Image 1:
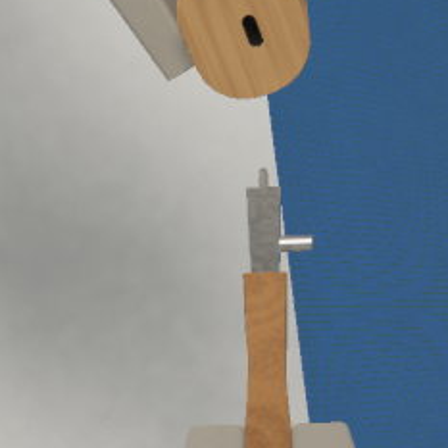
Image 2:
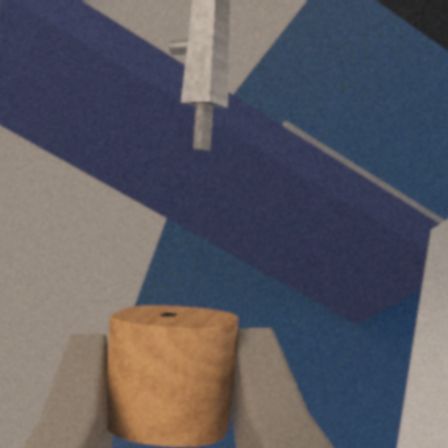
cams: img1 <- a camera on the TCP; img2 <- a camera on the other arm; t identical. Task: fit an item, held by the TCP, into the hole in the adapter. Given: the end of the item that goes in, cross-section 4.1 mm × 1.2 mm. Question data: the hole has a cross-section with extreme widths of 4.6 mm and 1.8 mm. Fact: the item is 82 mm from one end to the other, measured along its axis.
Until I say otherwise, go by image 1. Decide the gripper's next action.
Turn the item 18° anticlockwise, as seen from its tail end. Move the item 1 mm to the left and 9 mm toward the viewer. Then guide it straight in.
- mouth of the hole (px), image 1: [252, 31]
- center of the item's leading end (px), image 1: [263, 180]
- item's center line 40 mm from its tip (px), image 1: [267, 387]
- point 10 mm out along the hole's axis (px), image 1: [252, 66]
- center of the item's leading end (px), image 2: [201, 149]
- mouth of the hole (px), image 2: [169, 314]
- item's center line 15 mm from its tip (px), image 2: [209, 39]
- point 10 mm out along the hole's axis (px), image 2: [173, 244]
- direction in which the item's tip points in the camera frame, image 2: [-0.05, 0.97, 0.23]
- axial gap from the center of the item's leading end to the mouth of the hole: 24 mm
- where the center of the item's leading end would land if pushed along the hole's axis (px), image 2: [191, 308]
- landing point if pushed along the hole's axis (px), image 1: [261, 89]
